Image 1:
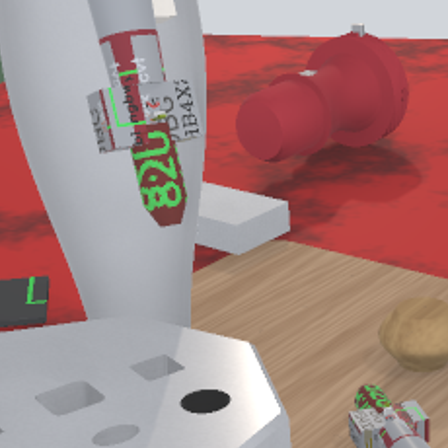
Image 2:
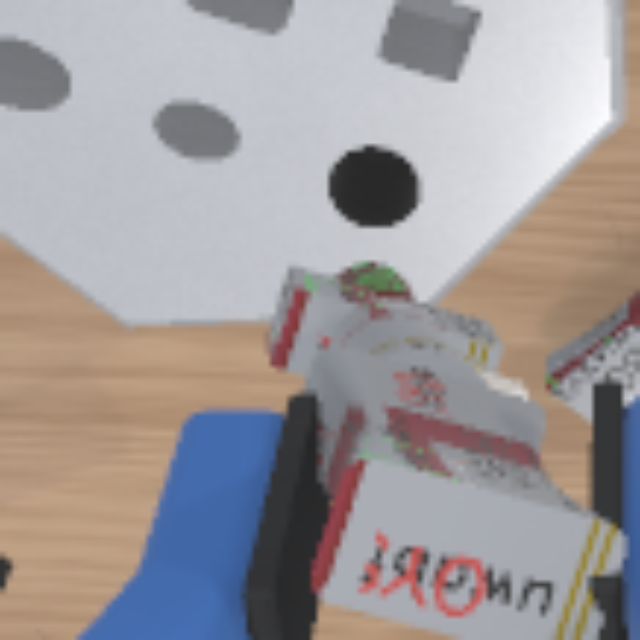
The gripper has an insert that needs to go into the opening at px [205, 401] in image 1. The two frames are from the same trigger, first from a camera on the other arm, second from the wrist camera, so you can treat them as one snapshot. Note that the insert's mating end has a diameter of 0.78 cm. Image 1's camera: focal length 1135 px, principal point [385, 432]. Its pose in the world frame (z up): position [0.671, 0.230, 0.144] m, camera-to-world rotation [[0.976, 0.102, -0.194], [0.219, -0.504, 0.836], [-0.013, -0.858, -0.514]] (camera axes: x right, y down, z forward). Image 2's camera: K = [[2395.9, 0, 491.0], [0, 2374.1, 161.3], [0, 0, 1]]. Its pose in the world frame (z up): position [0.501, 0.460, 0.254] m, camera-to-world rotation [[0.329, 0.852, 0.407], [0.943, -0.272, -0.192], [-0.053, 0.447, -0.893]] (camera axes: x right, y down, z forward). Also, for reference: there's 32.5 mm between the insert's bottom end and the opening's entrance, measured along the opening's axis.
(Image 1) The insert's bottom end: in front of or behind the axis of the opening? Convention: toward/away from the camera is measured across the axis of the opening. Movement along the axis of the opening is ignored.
behind

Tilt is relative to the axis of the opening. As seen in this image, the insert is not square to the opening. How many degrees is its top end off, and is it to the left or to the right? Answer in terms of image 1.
6 degrees, to the left

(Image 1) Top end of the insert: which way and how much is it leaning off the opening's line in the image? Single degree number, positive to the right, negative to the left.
-6°

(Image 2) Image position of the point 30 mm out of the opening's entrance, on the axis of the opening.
[341, 339]

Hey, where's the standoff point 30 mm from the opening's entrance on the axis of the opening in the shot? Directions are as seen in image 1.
[189, 249]

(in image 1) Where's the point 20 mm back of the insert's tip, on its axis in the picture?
[144, 109]

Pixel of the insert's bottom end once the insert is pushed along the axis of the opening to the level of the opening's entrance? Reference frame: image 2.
[397, 136]

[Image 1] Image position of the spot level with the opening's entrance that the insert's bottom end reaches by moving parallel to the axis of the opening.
[189, 388]

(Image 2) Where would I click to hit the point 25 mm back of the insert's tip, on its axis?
[389, 360]

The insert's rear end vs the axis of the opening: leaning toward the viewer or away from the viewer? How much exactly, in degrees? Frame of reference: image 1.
away, 20°

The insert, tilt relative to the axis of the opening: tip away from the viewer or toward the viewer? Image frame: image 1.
toward

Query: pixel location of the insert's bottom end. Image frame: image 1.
[170, 225]

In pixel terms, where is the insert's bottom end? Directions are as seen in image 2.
[364, 297]

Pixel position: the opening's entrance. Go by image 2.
[374, 187]

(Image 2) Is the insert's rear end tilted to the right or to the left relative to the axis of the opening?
right

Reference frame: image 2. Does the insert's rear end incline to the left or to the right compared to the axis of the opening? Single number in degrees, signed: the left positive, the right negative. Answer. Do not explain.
-6
